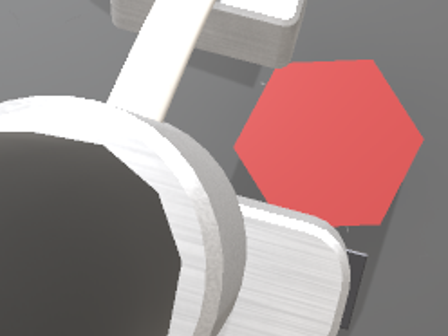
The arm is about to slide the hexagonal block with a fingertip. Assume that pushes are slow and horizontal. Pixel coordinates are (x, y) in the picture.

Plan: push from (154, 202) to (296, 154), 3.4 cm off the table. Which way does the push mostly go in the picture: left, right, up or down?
right

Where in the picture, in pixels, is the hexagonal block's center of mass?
(328, 144)

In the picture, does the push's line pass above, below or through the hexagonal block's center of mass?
Through it

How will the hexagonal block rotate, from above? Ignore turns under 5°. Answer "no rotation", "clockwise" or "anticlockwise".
no rotation
